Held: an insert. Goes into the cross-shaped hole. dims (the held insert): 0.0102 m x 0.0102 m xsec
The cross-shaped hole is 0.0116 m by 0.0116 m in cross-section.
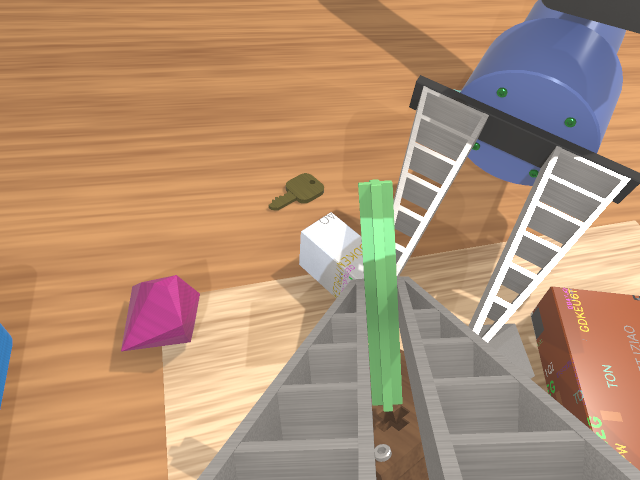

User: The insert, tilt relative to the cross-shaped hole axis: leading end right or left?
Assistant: Left
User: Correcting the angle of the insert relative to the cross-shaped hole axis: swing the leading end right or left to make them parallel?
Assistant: Right
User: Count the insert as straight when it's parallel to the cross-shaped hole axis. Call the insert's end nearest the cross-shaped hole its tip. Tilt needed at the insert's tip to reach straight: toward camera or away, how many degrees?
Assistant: Away, 5°
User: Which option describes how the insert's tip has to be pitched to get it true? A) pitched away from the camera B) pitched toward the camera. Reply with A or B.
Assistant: A
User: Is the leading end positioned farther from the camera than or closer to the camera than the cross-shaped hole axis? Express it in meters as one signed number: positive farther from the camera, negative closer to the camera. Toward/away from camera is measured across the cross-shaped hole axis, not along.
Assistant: 0.000
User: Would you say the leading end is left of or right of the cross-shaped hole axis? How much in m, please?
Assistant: 0.000 m
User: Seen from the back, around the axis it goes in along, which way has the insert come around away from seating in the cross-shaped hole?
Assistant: Clockwise
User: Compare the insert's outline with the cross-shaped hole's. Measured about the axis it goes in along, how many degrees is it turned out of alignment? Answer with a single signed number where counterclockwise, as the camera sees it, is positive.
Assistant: -34 degrees
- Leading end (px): (387, 402)
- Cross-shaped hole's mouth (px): (392, 418)
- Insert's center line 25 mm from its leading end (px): (383, 336)
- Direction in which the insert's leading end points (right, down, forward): [0.08, 0.96, 0.26]
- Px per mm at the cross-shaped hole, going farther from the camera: 2.1
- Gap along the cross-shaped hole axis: 0.007 m
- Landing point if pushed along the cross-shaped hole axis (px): (391, 417)
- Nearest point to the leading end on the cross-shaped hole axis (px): (387, 403)
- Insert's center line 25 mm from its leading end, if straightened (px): (369, 342)
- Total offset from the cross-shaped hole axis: 0.000 m
